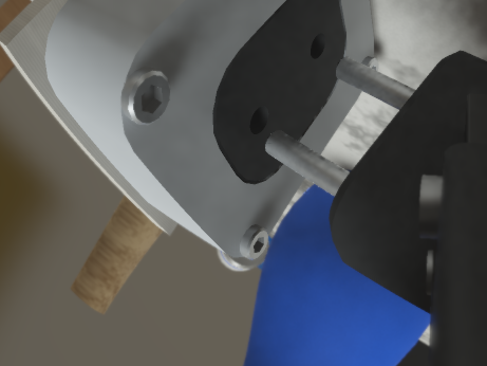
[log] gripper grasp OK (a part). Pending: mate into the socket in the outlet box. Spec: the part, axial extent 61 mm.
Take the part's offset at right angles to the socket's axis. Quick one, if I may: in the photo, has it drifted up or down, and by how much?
Down, 2.2 mm
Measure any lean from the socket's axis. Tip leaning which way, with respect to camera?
Away from the camera.
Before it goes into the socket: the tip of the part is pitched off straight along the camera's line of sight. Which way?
Away from the lens
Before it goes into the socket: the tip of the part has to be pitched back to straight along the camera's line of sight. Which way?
Toward the lens
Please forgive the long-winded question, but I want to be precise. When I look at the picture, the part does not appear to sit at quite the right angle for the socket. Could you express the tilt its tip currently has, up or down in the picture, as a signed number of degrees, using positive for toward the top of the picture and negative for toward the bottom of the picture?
+7°
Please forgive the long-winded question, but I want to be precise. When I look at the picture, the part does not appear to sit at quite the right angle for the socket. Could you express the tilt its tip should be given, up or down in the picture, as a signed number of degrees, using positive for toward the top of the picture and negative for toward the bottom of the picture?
-7°
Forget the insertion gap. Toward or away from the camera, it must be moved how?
Away from the camera
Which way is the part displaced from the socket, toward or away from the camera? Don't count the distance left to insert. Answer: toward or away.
toward
